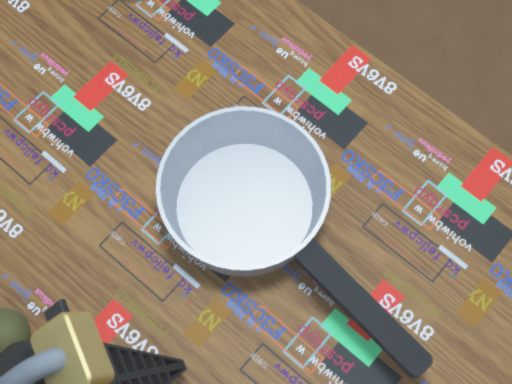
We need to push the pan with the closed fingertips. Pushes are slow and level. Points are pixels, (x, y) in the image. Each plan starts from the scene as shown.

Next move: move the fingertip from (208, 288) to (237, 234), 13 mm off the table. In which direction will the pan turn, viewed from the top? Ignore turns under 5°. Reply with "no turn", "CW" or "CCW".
no turn

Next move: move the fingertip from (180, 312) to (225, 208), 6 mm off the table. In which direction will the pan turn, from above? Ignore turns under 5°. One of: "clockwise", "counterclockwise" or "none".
clockwise

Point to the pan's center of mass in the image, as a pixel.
(251, 206)
